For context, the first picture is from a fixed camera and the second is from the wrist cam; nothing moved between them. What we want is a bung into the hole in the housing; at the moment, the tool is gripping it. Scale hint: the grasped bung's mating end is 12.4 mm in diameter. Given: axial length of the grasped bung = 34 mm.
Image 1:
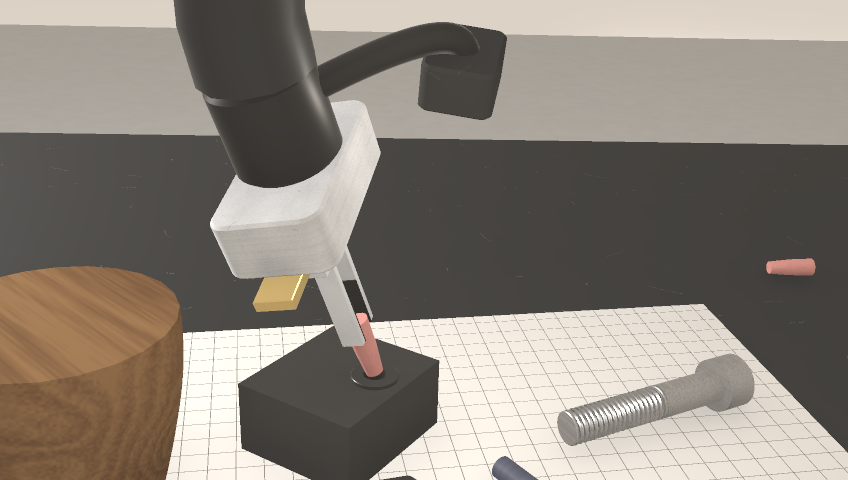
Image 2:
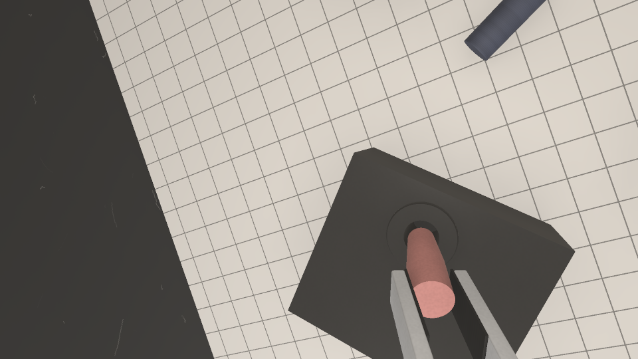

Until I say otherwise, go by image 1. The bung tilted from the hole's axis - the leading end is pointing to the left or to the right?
Right
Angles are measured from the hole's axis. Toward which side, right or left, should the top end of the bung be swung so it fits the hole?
right
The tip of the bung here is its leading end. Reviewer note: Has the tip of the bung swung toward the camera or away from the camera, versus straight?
The tip has swung 7° away from the camera.
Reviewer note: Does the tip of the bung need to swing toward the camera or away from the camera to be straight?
The tip needs to swing 7° toward the camera.
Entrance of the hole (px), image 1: (374, 373)
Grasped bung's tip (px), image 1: (374, 371)
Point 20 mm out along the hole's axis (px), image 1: (375, 340)
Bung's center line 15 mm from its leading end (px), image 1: (366, 349)
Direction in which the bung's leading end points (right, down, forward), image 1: [0.27, 0.84, 0.48]
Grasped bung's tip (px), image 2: (420, 239)
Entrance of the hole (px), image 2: (421, 237)
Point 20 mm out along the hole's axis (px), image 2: (416, 253)
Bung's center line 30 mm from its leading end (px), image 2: (430, 290)
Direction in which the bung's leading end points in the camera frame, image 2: [0.14, -0.38, 0.92]
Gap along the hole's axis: 1.6 mm
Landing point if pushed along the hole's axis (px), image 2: (421, 237)
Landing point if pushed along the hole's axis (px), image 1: (374, 373)
